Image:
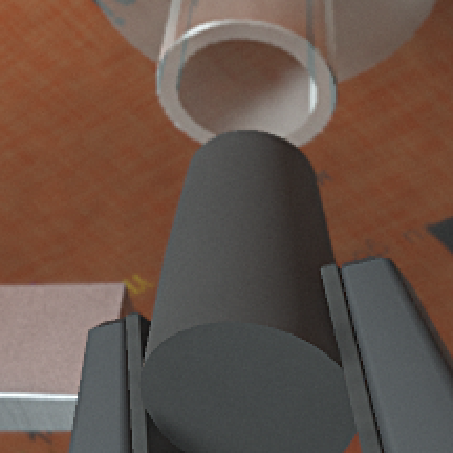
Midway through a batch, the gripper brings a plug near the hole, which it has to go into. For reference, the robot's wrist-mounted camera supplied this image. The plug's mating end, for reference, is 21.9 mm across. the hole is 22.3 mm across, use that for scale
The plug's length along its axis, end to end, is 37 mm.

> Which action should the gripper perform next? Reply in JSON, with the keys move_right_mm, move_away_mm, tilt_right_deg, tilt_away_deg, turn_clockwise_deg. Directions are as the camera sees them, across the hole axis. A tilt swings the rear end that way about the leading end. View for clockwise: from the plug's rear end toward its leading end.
{"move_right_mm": -1.9, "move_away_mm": -2.1, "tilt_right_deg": -1, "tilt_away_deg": 9, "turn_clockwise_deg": 0}
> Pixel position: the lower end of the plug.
(251, 182)
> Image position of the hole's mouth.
(244, 92)
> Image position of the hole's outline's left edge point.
(176, 85)
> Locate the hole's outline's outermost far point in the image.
(241, 142)
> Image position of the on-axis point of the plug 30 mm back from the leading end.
(247, 351)
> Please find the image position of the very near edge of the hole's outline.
(247, 39)
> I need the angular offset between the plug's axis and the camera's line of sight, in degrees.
39 deg
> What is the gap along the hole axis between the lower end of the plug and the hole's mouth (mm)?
17.1 mm
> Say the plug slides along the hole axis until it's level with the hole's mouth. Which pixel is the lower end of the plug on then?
(255, 103)
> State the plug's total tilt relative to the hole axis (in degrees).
9 deg
